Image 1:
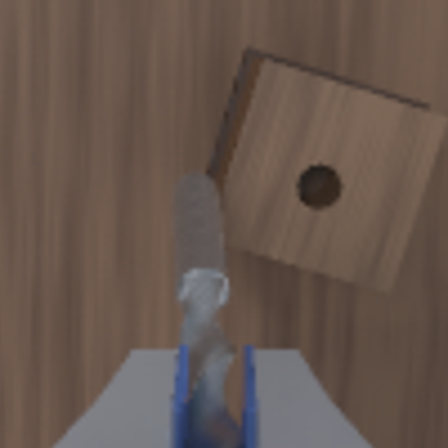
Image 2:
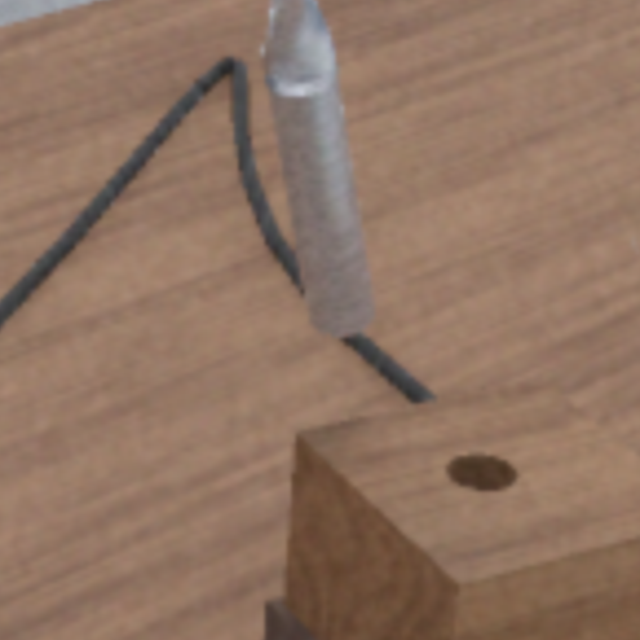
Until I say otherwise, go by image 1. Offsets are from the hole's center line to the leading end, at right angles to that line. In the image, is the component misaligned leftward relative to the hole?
Yes
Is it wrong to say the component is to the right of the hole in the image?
Yes
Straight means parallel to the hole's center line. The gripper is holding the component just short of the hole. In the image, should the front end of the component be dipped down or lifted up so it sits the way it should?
down
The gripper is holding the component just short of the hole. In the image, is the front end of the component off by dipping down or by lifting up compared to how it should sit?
up
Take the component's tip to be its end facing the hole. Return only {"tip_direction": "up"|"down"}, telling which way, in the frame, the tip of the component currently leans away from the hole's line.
{"tip_direction": "up"}
